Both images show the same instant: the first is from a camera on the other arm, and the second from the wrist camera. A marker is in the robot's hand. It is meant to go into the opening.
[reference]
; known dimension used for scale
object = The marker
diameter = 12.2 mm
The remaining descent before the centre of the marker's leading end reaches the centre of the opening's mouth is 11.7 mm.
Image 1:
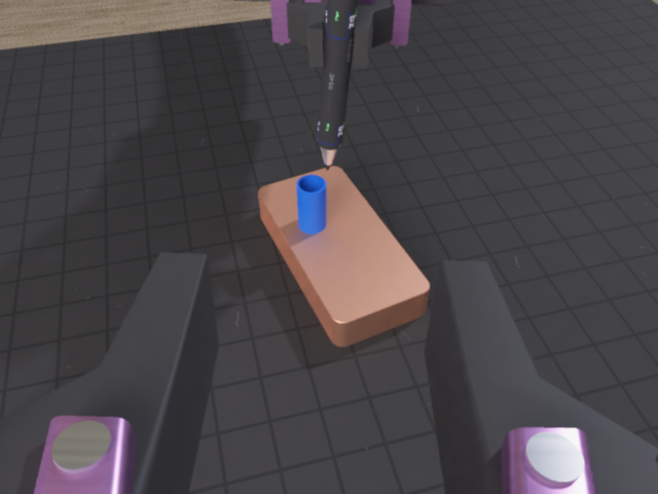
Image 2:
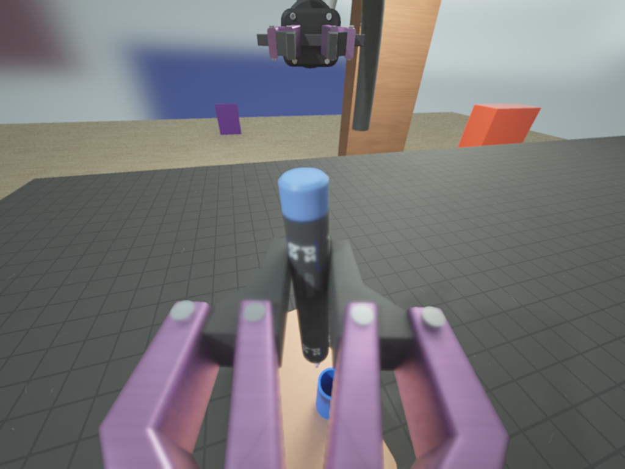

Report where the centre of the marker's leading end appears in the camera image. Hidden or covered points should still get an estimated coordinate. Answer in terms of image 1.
[327, 169]
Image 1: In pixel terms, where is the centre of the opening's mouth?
[311, 184]
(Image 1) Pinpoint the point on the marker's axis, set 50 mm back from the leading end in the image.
[335, 79]
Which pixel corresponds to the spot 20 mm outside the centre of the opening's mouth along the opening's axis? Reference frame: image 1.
[310, 152]
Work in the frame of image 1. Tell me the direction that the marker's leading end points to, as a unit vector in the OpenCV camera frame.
[-0.07, 0.69, 0.72]
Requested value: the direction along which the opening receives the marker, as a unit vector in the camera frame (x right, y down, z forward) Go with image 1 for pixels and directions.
[0.00, 0.69, 0.72]
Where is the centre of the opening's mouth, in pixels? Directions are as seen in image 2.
[332, 382]
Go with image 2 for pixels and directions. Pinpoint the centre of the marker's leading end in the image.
[316, 366]
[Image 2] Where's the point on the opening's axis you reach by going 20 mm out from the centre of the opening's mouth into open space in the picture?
[335, 364]
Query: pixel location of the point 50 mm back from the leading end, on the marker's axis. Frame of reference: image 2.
[312, 302]
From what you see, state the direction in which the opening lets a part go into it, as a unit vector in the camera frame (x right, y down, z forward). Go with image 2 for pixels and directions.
[-0.03, 0.80, 0.60]
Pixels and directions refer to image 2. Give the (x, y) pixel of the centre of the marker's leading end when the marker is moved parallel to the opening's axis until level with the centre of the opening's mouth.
[315, 377]
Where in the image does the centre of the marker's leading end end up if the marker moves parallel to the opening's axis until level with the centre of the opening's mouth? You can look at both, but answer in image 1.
[327, 187]
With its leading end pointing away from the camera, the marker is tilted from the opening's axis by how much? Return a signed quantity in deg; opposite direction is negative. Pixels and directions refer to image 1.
0.0
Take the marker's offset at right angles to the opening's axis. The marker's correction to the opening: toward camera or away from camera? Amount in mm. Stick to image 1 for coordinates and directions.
Away from camera, 3 mm.
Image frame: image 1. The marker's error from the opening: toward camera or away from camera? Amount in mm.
Toward camera, 3 mm.
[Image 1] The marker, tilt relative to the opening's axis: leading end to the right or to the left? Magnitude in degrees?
left, 4.0°
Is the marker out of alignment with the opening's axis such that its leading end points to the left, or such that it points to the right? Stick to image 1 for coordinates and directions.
left
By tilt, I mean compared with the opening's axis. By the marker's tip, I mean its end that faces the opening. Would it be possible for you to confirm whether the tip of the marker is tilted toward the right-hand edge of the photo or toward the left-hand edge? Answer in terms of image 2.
It is tilted toward the right-hand edge.
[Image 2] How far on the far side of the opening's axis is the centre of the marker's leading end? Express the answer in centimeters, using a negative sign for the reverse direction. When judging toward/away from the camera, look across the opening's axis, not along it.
0.1
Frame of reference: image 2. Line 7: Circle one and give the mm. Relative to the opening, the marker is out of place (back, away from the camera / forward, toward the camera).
Back, away from the camera, 1 mm
